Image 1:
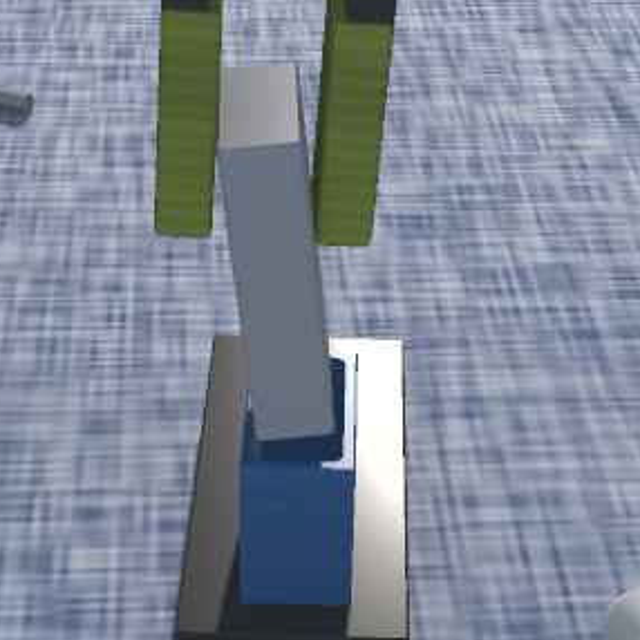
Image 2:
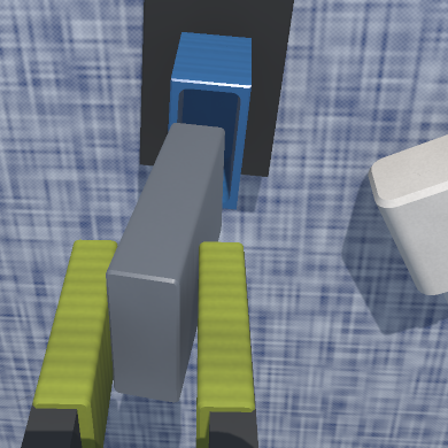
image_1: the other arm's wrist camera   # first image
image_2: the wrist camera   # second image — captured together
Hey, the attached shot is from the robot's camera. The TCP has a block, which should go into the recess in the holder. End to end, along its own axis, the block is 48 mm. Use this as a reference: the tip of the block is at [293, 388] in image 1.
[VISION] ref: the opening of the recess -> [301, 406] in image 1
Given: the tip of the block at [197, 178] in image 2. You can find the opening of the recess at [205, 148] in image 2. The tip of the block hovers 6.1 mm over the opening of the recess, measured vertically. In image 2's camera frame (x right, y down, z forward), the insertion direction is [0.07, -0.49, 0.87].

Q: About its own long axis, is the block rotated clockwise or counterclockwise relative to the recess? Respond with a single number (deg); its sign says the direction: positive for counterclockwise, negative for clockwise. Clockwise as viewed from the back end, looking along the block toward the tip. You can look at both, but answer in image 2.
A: 3
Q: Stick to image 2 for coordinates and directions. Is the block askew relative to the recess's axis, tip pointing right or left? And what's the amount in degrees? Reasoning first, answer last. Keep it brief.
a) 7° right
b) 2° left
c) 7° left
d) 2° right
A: Tip at [197, 178]
30 mm back along its center line: [167, 268]
If it were straight, that would be at [186, 272]
The difference has a component of 18.6 px left
At about 5.31 px/mm, that's 18.6 / 5.31 = 3.5 mm
Its back end leans asin(3.5 / 30) = 7° that way, so its tip points right
Answer: a
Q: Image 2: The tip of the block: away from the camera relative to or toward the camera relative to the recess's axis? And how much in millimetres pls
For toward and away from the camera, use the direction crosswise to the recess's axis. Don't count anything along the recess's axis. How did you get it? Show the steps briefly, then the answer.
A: Image 2: tip at [197, 178], recess at [205, 148]
Image 1: tip at [293, 388], recess at [301, 406]
Let g be the gap along the axis, d the offset away from image 2's camera, and s the offset to the right in image 2
s ≈ -1.0 mm
In image 2 it looks 6.9 mm out along the axis: 0.55 g + 0.83 d = 6.9
In image 1 it looks 2.8 mm out along the axis: 0.84 g - 0.54 d - 0.03 s = 2.8
Solving: g = 6.1 mm, d = 4.3 mm
Answer: 4.3 mm away
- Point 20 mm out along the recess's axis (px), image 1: [303, 297]
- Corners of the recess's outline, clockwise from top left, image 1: [262, 355], [346, 357], [343, 462], [252, 460]
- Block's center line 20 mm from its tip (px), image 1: [279, 276]
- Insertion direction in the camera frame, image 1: [-0.03, 0.80, 0.60]
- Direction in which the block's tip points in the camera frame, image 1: [0.09, 0.80, 0.59]
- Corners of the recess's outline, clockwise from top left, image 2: [179, 87], [241, 93], [229, 203], [172, 198]
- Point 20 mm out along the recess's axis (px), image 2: [199, 201]
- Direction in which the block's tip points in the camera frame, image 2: [0.19, -0.47, 0.86]
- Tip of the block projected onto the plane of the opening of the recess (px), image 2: [199, 163]
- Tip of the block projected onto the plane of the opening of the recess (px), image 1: [293, 421]
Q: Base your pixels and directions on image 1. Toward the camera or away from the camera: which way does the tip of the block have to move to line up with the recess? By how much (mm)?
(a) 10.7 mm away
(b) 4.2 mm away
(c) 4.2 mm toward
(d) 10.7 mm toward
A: b
